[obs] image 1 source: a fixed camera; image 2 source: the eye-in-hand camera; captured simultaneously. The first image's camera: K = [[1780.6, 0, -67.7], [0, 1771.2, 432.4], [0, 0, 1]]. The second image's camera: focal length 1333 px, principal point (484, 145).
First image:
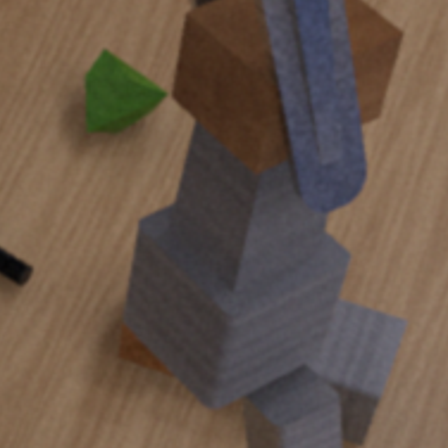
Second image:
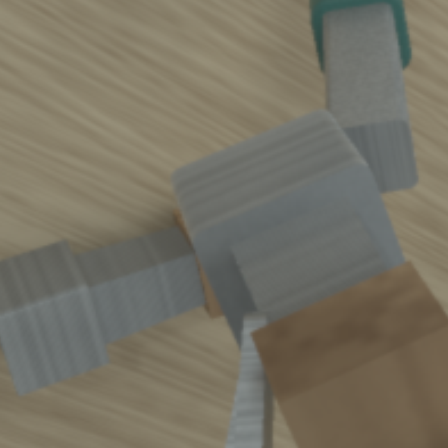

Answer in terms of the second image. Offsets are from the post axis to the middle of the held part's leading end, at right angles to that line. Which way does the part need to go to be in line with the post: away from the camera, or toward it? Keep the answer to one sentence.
It needs to go toward the camera.
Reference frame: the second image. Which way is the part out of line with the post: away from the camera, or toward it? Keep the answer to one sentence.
It is out of line away from the camera.
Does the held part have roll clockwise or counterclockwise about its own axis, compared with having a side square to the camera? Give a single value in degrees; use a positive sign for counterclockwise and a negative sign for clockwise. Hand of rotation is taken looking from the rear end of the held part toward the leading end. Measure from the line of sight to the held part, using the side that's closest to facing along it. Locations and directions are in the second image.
-4
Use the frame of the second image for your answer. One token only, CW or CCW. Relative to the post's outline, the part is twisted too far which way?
CCW
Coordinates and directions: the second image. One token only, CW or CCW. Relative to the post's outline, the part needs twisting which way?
CW
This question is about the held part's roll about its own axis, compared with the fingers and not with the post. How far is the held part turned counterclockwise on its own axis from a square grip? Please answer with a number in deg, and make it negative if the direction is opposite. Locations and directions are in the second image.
+16
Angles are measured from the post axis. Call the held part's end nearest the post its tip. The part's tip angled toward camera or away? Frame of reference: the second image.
away
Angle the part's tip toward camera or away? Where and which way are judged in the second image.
toward
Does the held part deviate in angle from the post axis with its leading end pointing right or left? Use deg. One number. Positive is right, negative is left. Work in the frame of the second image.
-13
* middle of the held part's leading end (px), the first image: (221, 335)
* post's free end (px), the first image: (290, 393)
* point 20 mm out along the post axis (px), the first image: (282, 290)
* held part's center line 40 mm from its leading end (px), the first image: (266, 142)
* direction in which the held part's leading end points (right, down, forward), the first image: [-0.03, 0.63, 0.78]
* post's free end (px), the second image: (373, 159)
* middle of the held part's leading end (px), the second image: (277, 210)
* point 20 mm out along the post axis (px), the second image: (380, 241)
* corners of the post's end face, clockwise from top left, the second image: (324, 131), (407, 117), (419, 186), (339, 200)
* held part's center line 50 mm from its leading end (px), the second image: (373, 394)
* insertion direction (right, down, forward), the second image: [-0.12, -0.51, 0.85]
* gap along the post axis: 3.9 mm
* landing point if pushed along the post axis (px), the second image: (277, 194)
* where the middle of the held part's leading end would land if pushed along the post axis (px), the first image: (223, 354)
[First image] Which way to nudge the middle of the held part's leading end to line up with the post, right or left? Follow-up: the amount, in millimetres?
right, 9.5 mm
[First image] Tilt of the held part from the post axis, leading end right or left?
left
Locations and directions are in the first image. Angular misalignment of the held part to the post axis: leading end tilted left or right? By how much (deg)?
left, 13°
